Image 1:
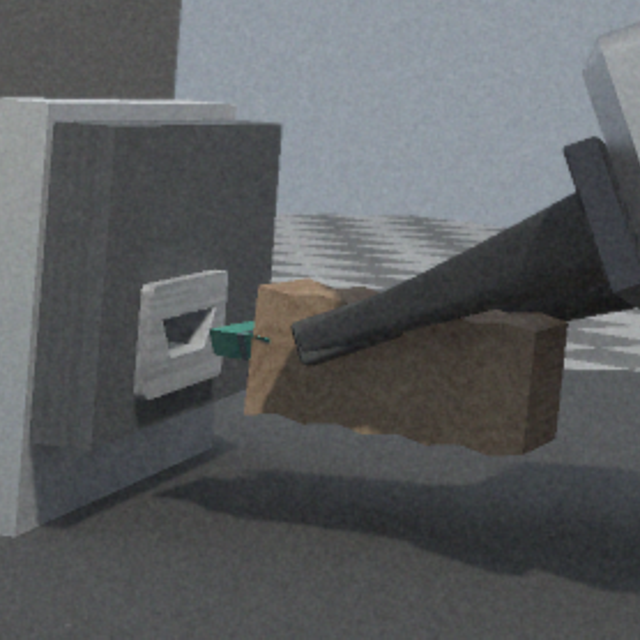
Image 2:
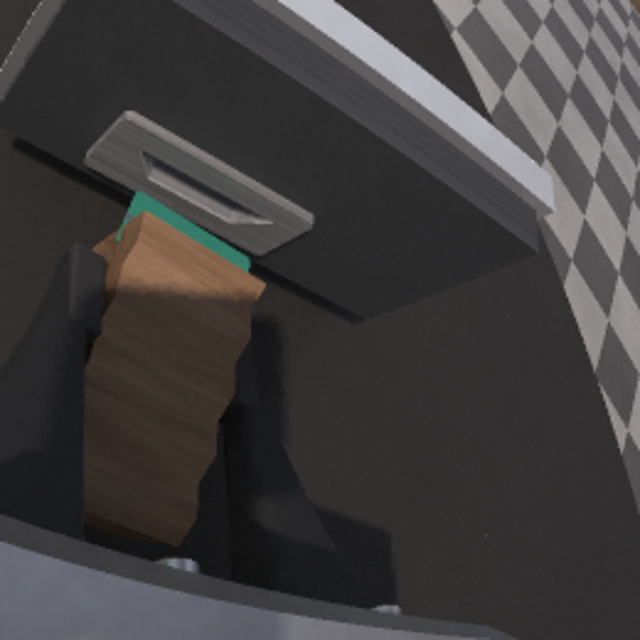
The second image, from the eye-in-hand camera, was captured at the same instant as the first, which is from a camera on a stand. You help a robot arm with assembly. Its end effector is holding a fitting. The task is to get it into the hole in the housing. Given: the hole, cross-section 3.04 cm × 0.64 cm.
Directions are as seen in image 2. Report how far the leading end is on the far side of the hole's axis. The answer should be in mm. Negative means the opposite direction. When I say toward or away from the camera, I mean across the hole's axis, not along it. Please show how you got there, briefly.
Image 2: leading end at [190, 229], hole at [199, 194]
Image 1: leading end at [233, 337], hole at [189, 332]
Let g be the gap along the axis, d the offset away from image 2's camera, and s the offset to the right in image 2
s ≈ 0.0 mm
In image 2 it looks 6.8 mm out along the axis: 0.83 g + 0.55 d = 6.8
In image 1 it looks 0.0 mm across the axis (down is positive): 0.86 d - 0.51 s = 0.0
Solving: g = 8.2 mm, d = 0.0 mm
Answer: 0.0

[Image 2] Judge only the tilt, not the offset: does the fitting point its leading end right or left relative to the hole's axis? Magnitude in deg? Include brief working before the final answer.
Leading end at [190, 229]
50 mm back along its center line: [99, 479]
If it were straight, that would be at [123, 486]
The difference has a component of 25.5 px left
At about 6.18 px/mm, that's 25.5 / 6.18 = 4.1 mm
Its tail end leans asin(4.1 / 50) = 5° that way, so its leading end points right
Answer: Right, 5°

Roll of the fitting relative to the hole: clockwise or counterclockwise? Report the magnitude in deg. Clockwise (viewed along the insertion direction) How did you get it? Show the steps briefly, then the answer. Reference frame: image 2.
Across its leading end, its midline runs from [137, 196] to [239, 259]
Matched to the hole, that would run from [137, 197] to [239, 259]
So it's rolled about 1° clockwise
Answer: Clockwise, 1°
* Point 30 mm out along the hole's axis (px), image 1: [352, 349]
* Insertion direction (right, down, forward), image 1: [-0.96, -0.06, 0.27]
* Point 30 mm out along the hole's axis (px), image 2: [162, 332]
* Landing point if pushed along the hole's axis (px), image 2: [199, 194]
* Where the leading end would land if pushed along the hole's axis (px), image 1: [189, 332]
